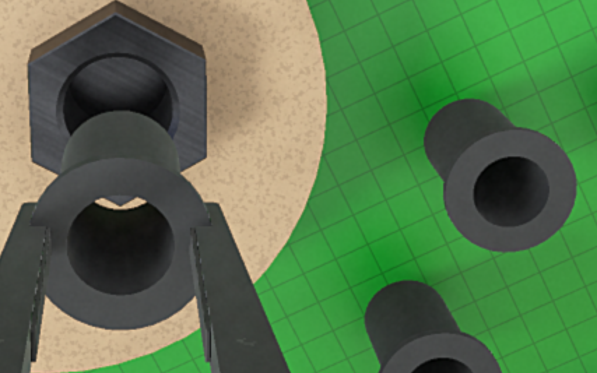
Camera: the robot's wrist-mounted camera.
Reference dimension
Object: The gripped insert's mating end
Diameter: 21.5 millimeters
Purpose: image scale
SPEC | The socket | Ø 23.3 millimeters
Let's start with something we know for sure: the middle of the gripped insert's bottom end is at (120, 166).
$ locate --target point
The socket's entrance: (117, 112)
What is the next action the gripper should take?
It's lined up and straight, so guide it straight in.
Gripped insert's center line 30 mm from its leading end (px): (120, 239)
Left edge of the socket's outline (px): (62, 112)
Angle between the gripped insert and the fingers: 2°
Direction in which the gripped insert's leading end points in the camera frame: [0.00, -0.21, 0.98]
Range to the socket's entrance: 23.5 cm
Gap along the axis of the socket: 30.0 mm
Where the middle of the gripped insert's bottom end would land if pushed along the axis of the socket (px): (120, 111)
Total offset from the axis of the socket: 0.6 mm
